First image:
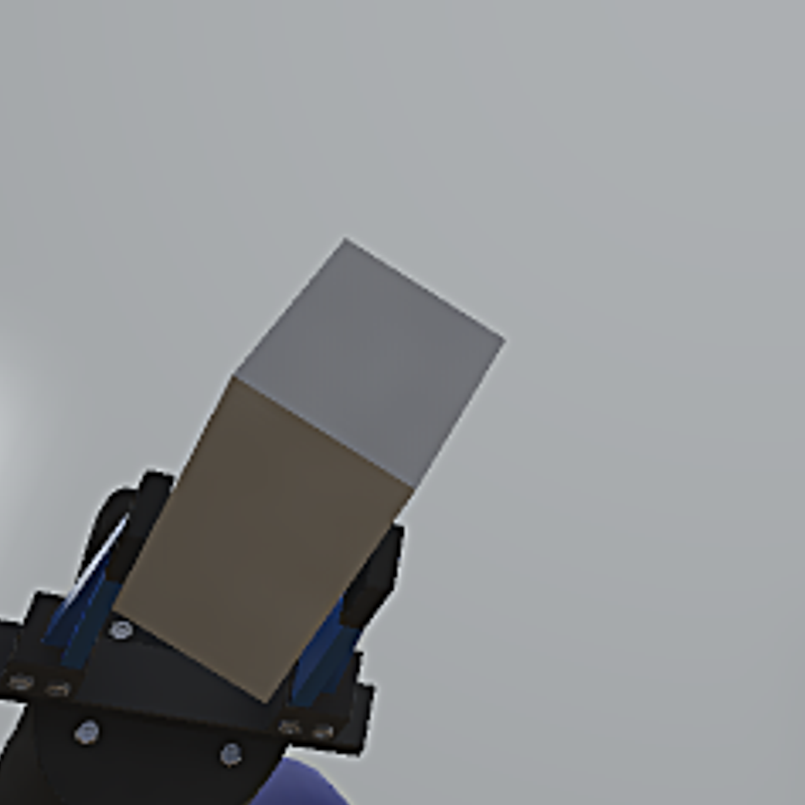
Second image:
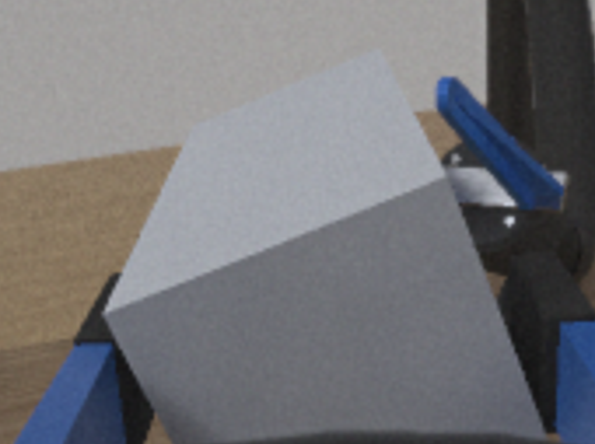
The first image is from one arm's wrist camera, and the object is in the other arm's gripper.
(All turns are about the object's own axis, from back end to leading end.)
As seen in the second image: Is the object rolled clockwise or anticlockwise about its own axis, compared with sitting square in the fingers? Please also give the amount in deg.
20 degrees anticlockwise
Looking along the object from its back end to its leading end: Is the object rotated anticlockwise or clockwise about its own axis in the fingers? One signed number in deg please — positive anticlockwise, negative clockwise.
20
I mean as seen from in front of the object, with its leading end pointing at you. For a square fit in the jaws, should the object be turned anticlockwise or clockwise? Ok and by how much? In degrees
20 degrees anticlockwise
